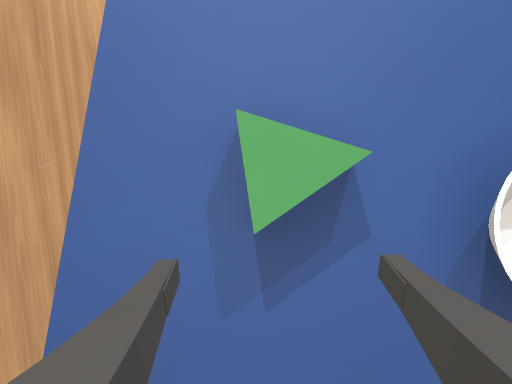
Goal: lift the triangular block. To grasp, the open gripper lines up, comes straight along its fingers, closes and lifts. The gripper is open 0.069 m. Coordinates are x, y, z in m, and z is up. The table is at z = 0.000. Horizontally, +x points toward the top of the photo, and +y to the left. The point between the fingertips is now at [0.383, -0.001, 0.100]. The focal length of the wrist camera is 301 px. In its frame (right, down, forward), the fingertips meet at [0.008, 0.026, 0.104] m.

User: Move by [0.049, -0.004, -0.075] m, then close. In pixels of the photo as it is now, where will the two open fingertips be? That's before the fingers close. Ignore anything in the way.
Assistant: [217, 166] and [330, 164]

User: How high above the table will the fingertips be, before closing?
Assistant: 0.025 m

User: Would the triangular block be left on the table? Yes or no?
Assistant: Yes

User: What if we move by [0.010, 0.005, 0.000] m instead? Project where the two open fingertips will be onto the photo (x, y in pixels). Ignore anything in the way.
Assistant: [165, 240] and [363, 236]

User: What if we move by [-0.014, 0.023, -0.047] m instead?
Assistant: [153, 282] and [293, 278]

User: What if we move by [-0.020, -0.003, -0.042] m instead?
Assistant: [204, 297] and [349, 294]

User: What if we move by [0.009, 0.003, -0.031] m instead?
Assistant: [188, 237] and [342, 234]

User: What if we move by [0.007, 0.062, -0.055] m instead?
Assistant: [85, 238] and [217, 235]

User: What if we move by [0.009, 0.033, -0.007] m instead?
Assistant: [94, 242] and [282, 238]

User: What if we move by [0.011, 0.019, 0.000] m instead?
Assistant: [124, 236] and [323, 232]

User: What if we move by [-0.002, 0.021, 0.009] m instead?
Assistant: [103, 279] and [324, 274]
